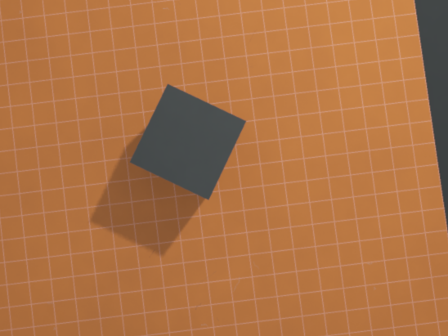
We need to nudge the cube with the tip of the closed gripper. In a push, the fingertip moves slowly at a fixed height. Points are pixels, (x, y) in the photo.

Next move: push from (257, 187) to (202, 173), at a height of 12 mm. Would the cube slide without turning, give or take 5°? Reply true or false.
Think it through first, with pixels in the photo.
In the photo, it goes mostly left.
The center of mass is at (189, 144).
The push's line passes below the center of mass.
Pushing left, below the center of mass, turns it clockwise.
Answer: false
